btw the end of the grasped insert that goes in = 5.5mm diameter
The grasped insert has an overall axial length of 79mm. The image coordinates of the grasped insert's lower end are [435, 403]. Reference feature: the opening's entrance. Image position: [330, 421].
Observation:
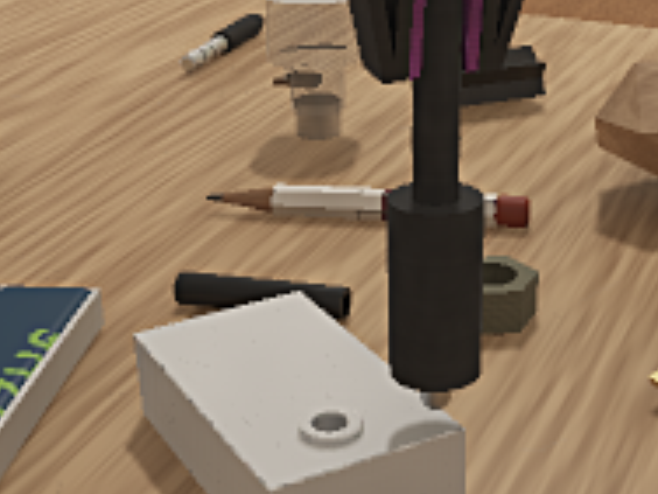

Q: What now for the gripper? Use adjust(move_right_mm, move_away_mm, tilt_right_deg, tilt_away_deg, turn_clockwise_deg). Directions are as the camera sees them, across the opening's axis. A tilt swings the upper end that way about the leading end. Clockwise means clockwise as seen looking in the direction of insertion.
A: adjust(-17.6, -1.7, 0, 0, 0)
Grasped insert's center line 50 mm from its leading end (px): [436, 112]
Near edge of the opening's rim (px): [329, 430]
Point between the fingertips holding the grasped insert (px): [432, 67]
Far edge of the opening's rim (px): [330, 412]
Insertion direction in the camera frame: [-0.05, 0.84, 0.53]
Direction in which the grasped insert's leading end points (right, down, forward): [-0.05, 0.84, 0.53]
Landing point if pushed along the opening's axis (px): [435, 413]
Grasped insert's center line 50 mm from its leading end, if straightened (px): [436, 112]
